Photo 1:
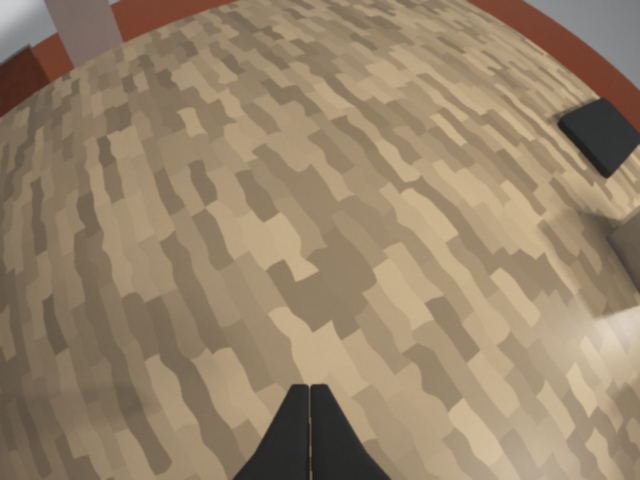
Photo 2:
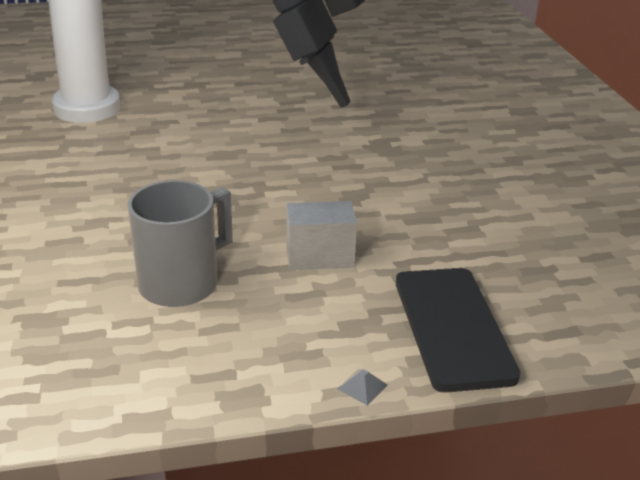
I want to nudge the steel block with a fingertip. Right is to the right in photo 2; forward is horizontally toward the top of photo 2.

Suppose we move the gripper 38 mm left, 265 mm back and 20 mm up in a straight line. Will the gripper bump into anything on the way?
No
